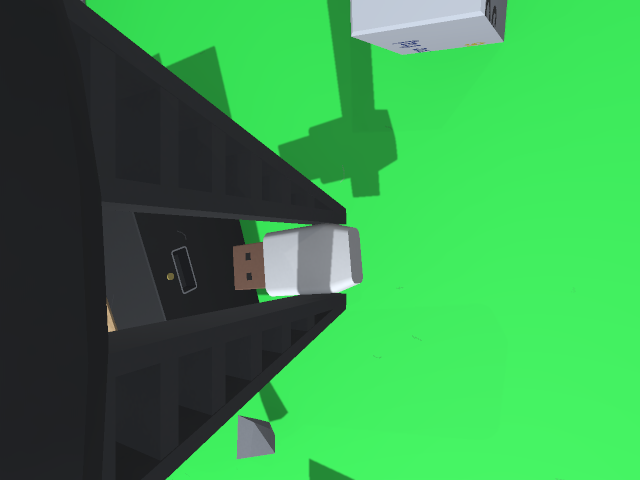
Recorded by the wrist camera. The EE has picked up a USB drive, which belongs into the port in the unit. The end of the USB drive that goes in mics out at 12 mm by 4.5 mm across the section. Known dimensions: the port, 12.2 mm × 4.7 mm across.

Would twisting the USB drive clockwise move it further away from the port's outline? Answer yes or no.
Yes

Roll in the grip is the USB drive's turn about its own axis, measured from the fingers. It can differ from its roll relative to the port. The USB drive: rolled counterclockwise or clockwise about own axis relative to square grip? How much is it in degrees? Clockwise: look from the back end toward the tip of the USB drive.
2 deg clockwise

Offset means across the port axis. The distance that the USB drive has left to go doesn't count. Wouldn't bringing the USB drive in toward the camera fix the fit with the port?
Yes

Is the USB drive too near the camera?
No

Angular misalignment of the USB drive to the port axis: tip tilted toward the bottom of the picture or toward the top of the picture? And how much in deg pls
4 deg down

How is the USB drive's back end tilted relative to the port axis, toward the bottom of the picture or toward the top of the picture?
Up
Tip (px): [239, 268]
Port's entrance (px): [184, 270]
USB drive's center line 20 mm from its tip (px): [297, 261]
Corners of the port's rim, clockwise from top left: [172, 252], [185, 247], [196, 286], [183, 293]
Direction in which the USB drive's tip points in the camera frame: [-0.84, 0.11, 0.53]
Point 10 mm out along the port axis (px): [209, 269]

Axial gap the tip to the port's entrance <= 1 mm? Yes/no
No
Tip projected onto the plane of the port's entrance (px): [198, 269]
